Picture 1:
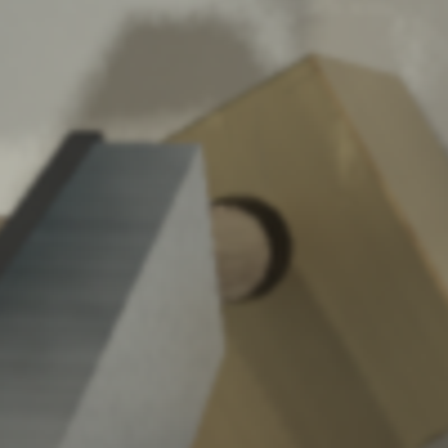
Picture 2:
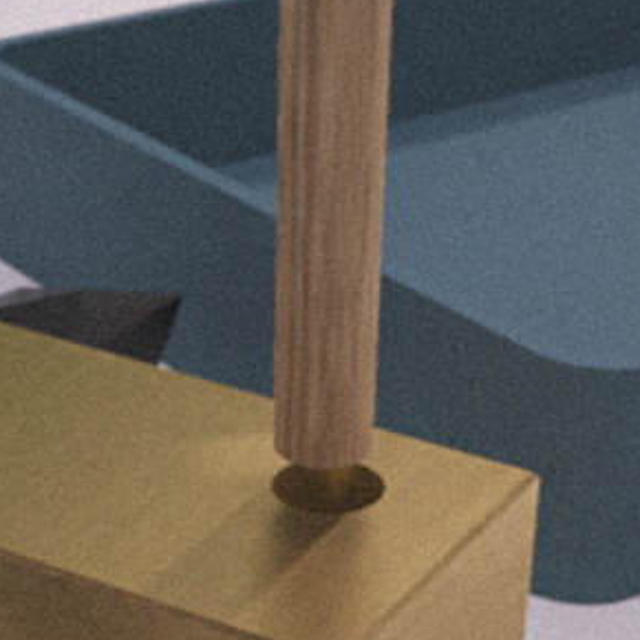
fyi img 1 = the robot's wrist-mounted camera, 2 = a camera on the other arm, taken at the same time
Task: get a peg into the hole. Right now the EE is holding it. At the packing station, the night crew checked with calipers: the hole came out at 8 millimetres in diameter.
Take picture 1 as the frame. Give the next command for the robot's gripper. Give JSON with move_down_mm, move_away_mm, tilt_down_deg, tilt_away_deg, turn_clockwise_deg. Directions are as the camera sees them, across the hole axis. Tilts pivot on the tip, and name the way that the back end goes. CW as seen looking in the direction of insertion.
{"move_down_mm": -0.3, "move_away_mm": -0.4, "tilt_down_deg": 0, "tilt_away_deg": 0, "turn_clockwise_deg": 0}
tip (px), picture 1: (220, 254)
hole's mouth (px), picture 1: (238, 249)
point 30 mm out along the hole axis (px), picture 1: (89, 265)
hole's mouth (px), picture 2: (328, 485)
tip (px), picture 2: (323, 445)
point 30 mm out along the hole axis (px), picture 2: (341, 56)
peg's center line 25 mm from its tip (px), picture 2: (333, 86)
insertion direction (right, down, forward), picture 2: [-0.02, 0.84, 0.54]
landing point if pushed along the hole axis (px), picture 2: (321, 484)
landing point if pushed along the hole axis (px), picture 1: (232, 253)
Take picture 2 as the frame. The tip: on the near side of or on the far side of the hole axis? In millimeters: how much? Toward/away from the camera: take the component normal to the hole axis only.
far side, 0.2 mm
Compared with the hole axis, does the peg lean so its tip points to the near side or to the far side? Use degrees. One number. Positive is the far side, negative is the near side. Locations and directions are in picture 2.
0
